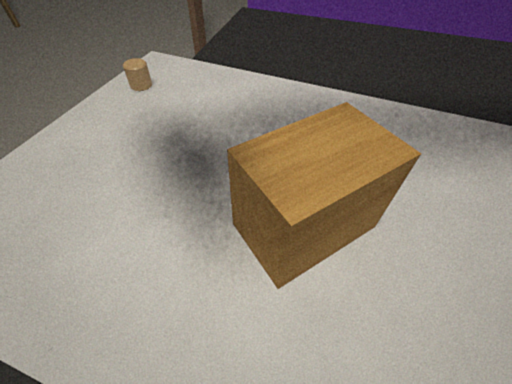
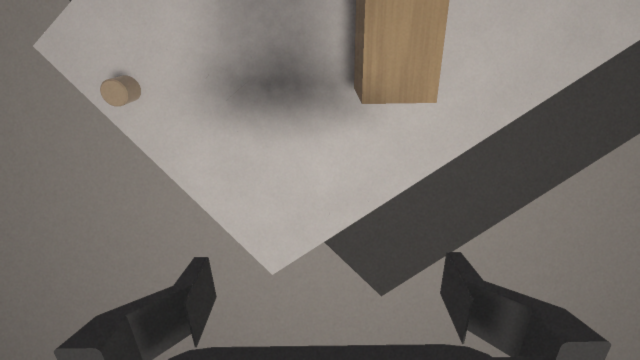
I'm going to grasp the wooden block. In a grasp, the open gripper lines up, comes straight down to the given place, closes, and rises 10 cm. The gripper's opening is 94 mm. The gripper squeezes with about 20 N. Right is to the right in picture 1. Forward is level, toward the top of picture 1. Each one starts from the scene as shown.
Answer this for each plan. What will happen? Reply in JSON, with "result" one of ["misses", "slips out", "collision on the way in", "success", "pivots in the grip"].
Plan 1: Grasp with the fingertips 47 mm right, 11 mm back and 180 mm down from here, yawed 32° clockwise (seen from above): {"result": "slips out"}
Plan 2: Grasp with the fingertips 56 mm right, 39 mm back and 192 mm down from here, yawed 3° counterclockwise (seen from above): {"result": "slips out"}
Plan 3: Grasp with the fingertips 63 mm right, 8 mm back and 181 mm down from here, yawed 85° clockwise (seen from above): {"result": "collision on the way in"}
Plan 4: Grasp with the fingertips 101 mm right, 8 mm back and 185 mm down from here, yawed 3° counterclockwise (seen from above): {"result": "success"}
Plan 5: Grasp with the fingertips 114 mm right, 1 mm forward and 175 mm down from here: {"result": "success"}
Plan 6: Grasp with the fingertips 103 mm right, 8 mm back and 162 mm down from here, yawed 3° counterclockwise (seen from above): {"result": "misses"}
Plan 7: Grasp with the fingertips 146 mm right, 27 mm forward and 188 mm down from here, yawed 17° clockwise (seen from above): {"result": "slips out"}
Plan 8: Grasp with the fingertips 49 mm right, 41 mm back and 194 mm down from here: {"result": "misses"}
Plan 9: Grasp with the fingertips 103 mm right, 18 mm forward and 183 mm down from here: {"result": "collision on the way in"}
